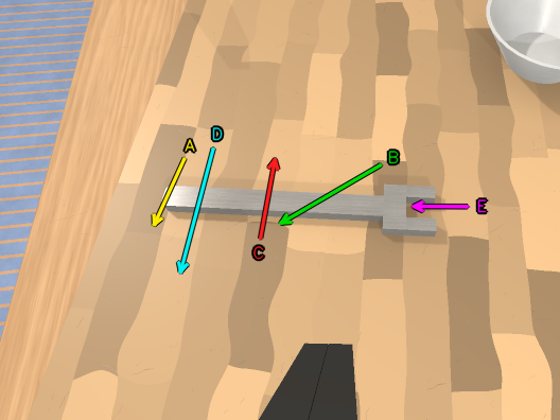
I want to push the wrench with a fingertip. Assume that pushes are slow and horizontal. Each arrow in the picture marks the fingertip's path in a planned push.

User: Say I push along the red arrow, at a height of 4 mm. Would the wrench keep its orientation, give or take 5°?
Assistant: No

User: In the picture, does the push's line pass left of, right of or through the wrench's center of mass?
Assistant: Left of it

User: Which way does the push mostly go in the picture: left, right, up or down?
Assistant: up
